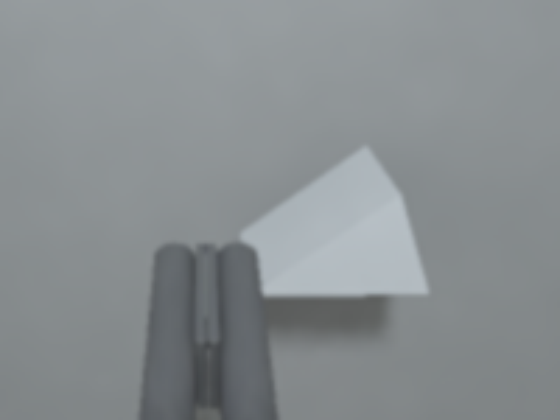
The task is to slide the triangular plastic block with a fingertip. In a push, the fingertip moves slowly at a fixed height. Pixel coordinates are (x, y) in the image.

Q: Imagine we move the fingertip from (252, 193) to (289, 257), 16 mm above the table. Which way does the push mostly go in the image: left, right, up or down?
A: down

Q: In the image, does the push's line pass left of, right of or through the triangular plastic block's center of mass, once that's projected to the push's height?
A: Left of it

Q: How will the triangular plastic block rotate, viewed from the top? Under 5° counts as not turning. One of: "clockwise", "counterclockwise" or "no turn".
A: counterclockwise
